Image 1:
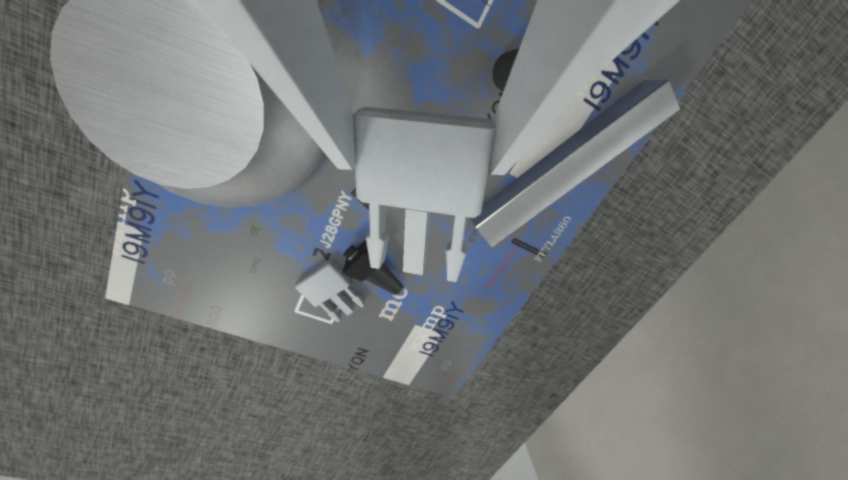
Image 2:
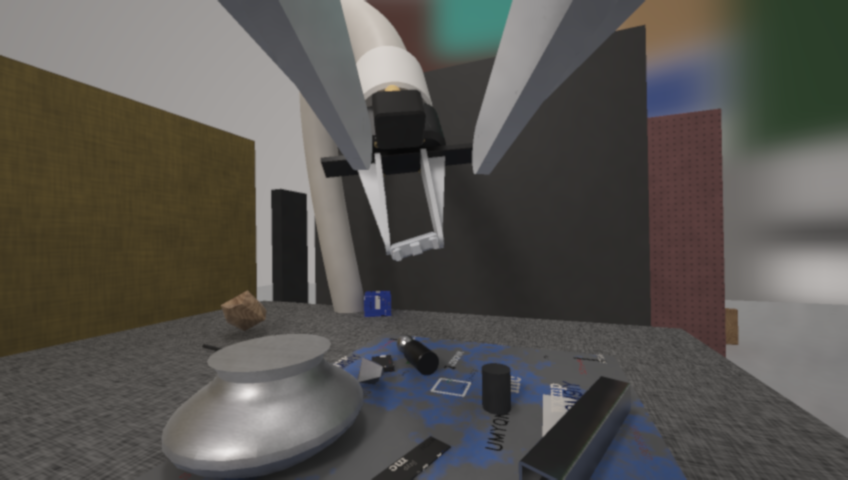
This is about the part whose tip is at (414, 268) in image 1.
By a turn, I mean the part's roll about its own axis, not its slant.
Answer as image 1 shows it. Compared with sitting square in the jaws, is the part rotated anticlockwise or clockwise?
Clockwise
